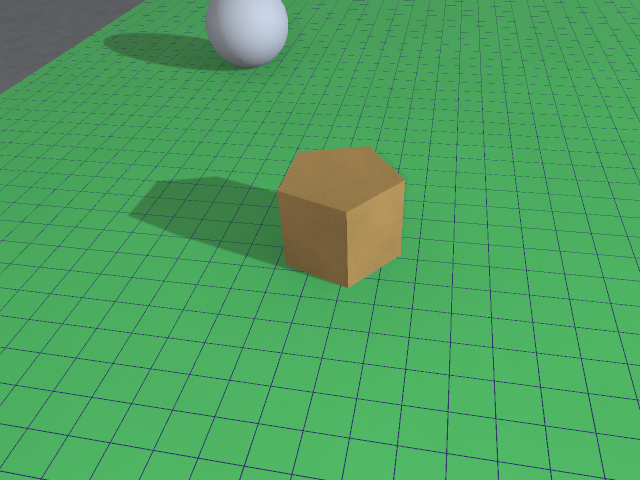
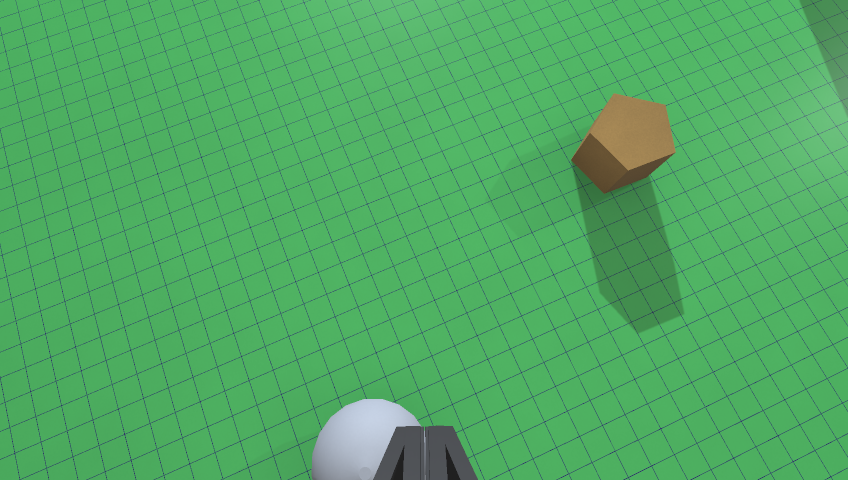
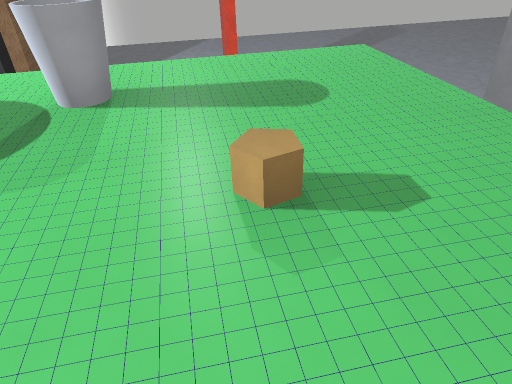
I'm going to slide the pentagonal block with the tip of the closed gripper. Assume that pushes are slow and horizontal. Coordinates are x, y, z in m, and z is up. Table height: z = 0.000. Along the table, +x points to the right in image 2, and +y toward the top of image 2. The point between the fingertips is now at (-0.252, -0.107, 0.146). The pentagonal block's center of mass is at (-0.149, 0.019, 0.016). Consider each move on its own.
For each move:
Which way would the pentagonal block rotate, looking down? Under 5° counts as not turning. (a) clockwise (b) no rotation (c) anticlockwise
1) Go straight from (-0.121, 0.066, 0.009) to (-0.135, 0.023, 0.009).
a
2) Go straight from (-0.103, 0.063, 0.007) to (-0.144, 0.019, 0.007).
a
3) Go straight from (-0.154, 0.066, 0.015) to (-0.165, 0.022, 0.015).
c
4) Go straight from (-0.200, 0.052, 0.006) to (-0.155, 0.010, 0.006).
c
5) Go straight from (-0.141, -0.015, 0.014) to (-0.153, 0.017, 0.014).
a
